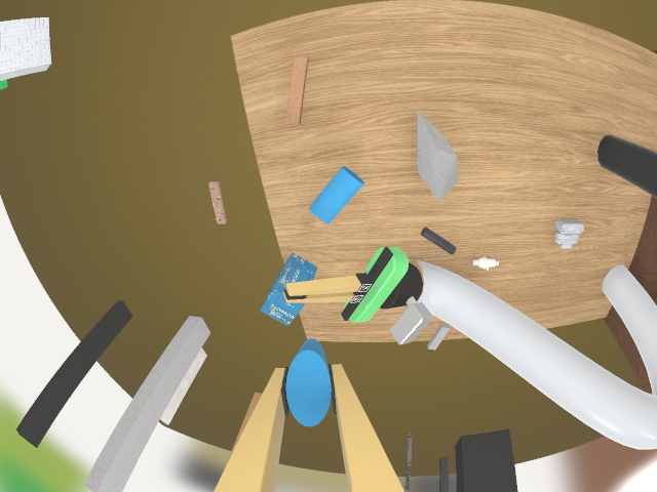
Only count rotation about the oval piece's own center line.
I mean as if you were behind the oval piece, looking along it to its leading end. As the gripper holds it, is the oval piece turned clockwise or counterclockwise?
clockwise
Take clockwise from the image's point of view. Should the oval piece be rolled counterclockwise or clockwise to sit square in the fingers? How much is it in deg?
4.1 degrees counterclockwise
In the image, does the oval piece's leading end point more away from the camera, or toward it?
away
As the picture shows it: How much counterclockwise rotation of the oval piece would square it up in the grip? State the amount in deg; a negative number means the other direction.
4.1
